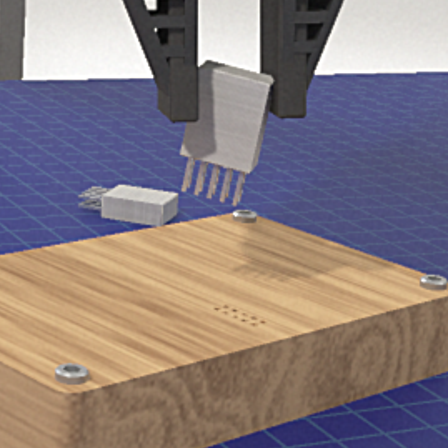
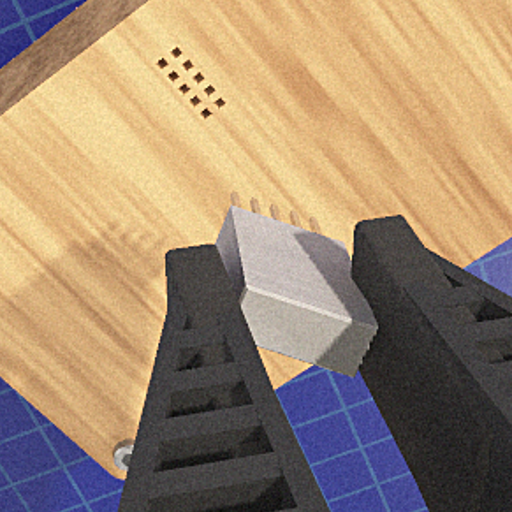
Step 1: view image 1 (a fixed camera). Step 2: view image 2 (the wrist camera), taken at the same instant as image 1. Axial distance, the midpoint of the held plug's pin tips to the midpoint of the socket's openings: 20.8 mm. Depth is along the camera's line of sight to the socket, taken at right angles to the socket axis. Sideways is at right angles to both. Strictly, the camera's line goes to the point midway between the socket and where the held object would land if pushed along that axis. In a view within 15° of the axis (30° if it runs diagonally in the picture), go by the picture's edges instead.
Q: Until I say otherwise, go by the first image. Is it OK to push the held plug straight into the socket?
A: Not yet. Swing the held plug's back end 7° to the left and 5° away from the viewer, pivoting on its tip. Twist it 32° clockwise, as seen from its back end. Shift the held plug 7.7 mm to the right and 7.5 mm toward the viewer. Then push it straight in.
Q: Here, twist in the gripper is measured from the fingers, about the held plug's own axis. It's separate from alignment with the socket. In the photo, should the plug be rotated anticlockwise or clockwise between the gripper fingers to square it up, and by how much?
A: It should be rotated 24° anticlockwise between the fingers.
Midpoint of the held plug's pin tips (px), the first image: (210, 195)
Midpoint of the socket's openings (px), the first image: (240, 315)
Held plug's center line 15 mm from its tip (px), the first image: (227, 121)
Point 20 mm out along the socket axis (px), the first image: (250, 213)
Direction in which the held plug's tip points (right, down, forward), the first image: [-0.18, 0.88, 0.45]
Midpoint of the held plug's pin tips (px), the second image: (269, 215)
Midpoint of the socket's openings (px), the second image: (191, 83)
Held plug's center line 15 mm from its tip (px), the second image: (286, 280)
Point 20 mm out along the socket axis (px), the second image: (216, 154)
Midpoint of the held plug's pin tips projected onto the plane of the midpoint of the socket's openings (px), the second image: (236, 135)
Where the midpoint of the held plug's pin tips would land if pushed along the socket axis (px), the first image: (201, 299)
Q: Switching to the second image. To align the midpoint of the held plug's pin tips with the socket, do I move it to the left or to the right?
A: Left
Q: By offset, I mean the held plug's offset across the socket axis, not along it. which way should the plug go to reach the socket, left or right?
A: left
